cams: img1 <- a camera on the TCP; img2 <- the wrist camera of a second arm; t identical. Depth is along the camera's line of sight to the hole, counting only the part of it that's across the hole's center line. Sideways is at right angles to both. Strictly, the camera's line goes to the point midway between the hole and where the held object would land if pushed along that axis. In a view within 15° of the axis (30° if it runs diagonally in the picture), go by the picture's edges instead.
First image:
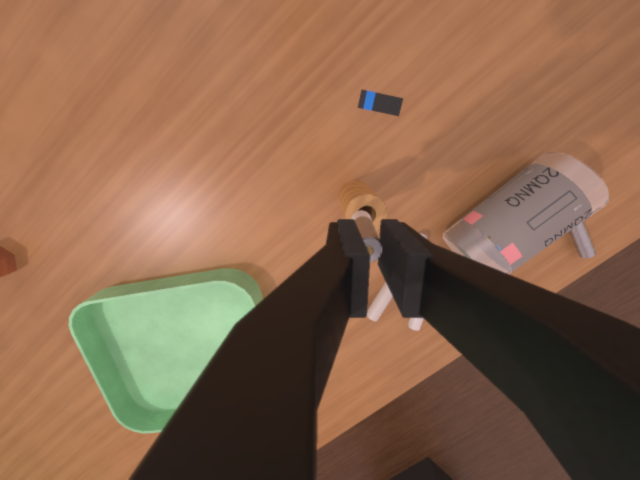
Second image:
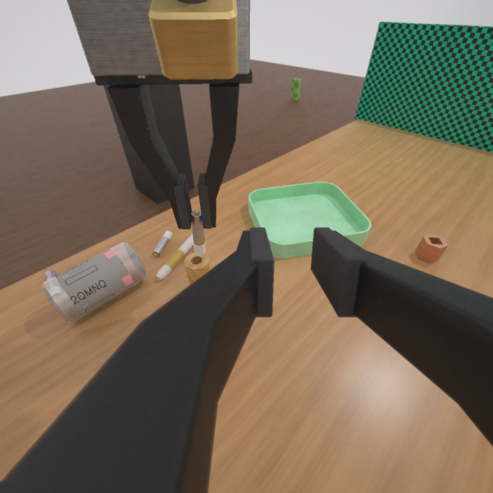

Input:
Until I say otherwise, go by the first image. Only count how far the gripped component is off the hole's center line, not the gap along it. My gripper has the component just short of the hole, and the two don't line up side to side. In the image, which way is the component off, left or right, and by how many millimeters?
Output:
Left, 3.9 mm
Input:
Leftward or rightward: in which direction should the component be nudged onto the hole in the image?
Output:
Rightward
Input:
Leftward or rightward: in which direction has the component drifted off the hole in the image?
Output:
Leftward
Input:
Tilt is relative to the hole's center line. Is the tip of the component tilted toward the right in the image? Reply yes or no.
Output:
yes
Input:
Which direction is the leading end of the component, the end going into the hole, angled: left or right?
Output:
right
